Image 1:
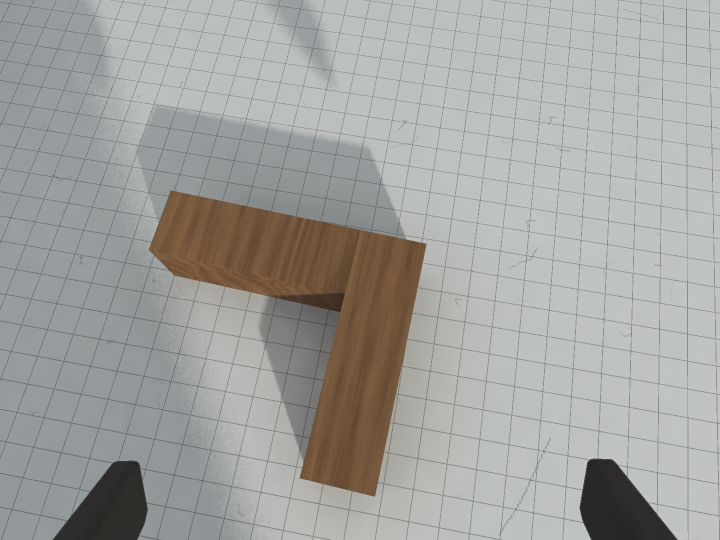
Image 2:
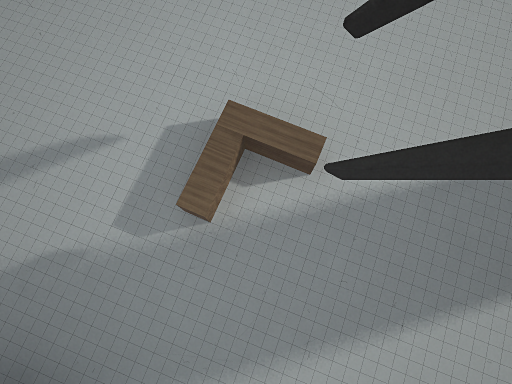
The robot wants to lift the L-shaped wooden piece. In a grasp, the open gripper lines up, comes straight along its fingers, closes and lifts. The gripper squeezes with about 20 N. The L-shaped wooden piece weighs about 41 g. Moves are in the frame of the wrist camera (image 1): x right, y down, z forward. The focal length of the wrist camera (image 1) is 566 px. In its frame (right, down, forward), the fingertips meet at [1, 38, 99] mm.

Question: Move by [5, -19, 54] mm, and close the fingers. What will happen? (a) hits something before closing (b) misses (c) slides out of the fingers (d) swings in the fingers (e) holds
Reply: b

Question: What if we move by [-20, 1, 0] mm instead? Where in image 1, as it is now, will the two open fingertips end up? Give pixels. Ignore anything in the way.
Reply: [29, 490] and [468, 488]

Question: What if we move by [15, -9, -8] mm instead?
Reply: [221, 449] and [698, 447]

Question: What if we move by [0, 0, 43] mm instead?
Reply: [209, 421] and [515, 420]

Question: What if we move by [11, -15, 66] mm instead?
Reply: [269, 349] and [533, 347]

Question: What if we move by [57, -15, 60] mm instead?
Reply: [427, 351] and [700, 350]
